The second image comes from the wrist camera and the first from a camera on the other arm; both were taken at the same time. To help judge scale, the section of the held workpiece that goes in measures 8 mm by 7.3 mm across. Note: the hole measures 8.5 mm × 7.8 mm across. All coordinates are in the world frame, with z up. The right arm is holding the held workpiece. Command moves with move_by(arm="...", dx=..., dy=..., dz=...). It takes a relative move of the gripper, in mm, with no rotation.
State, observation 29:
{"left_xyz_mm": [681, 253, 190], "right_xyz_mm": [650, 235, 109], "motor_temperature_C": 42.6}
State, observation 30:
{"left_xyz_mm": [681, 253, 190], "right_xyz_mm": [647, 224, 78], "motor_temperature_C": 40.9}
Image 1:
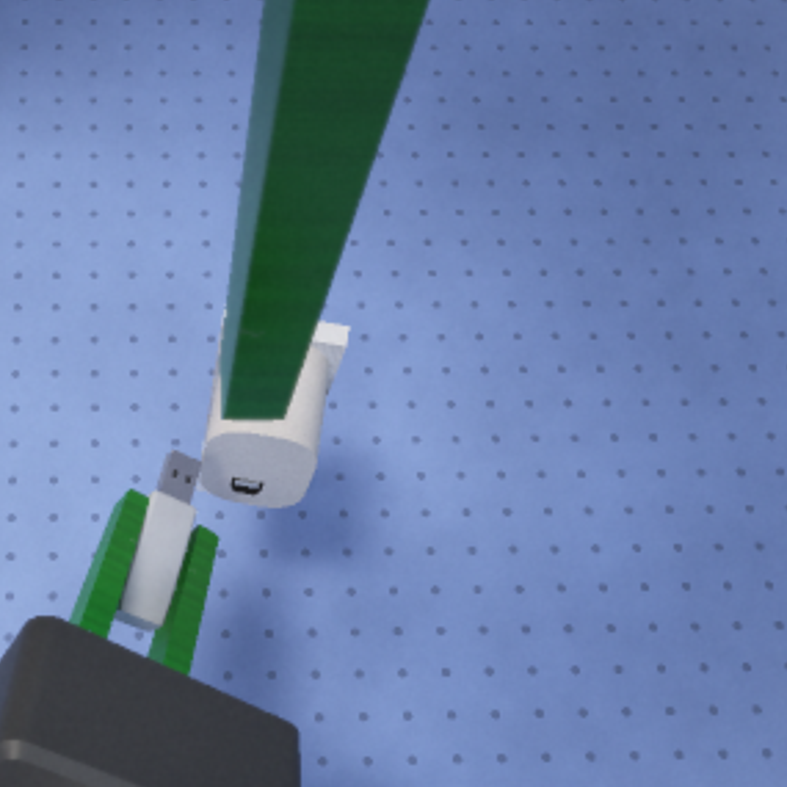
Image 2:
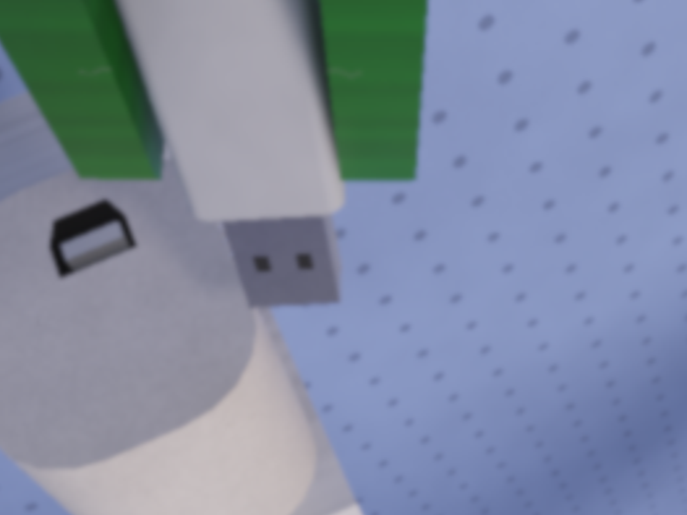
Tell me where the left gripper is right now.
[681, 253, 190]

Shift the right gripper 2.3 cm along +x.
move_by(arm="right", dx=23, dy=0, dz=0)

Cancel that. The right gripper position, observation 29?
[650, 235, 109]
